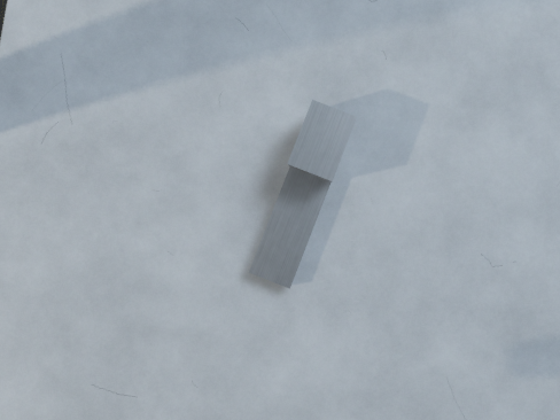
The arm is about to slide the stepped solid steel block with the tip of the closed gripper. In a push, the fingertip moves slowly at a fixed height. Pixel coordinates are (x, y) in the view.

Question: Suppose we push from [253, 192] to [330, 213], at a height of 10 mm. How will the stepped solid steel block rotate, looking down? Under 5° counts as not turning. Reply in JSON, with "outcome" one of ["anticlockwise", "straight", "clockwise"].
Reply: {"outcome": "anticlockwise"}
